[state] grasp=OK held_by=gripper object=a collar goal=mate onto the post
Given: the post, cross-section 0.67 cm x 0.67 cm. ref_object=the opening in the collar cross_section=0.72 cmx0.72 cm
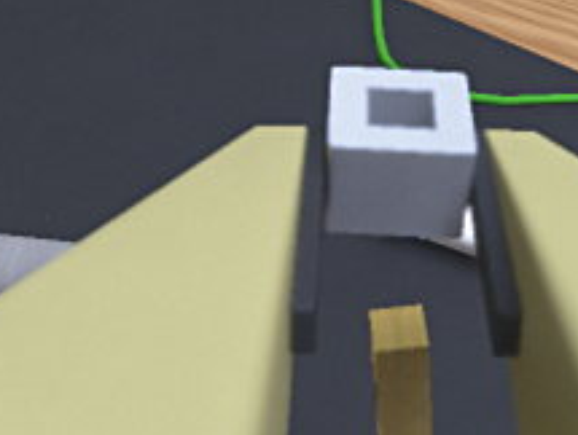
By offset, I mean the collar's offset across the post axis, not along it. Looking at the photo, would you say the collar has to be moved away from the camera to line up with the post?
Yes
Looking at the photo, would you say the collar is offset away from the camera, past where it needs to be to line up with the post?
No
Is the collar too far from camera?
No
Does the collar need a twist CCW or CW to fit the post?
It needs a 5° twist CCW.
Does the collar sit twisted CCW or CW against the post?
It sits twisted 5° CW.
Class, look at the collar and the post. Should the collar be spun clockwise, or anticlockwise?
anticlockwise
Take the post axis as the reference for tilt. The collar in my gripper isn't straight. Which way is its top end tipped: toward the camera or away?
Away from the camera.
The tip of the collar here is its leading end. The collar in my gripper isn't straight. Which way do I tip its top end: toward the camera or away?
Toward the camera.
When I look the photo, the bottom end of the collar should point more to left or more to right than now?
right
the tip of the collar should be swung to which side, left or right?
right
